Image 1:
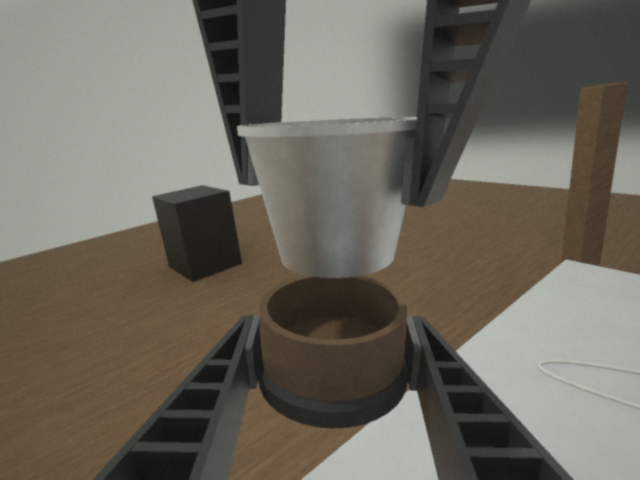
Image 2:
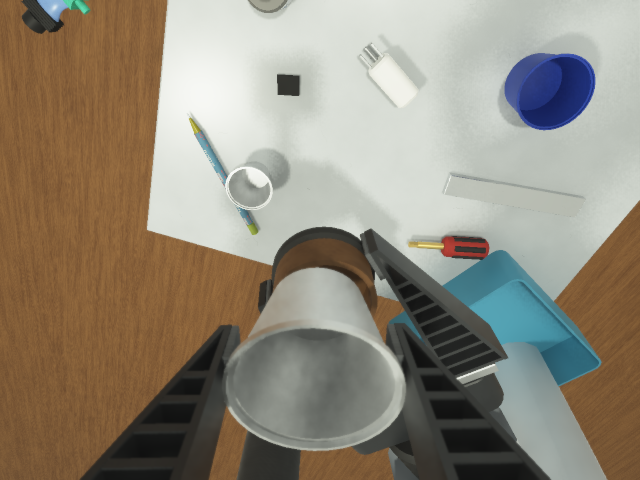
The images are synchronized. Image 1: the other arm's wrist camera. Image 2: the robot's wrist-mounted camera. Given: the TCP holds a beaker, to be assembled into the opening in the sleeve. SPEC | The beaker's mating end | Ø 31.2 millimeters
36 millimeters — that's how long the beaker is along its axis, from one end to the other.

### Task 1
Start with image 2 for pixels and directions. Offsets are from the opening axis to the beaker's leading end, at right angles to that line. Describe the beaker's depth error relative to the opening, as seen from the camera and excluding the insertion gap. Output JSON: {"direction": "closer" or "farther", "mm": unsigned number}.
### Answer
{"direction": "closer", "mm": 7.9}

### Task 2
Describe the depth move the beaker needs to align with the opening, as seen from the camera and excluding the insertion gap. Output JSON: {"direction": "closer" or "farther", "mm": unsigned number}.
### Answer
{"direction": "farther", "mm": 7.9}

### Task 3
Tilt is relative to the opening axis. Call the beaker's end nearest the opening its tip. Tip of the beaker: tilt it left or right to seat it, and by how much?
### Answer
Left by 2°

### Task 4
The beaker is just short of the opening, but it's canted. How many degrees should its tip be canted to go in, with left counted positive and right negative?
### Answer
+2°
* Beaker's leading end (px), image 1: [337, 255]
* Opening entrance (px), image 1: [332, 302]
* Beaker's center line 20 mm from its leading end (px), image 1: [335, 184]
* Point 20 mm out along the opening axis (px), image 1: [332, 232]
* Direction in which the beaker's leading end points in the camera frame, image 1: [0.05, 0.95, 0.31]
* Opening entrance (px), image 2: [324, 304]
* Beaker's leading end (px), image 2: [317, 306]
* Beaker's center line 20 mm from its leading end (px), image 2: [315, 349]
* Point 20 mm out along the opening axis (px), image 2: [326, 343]
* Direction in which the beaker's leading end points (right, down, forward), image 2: [0.02, -0.49, 0.87]
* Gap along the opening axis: 0.0104 m
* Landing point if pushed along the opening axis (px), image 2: [316, 287]
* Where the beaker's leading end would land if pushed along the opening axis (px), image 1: [337, 289]

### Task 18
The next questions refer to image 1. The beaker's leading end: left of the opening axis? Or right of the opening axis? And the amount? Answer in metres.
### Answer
0.0013 m right
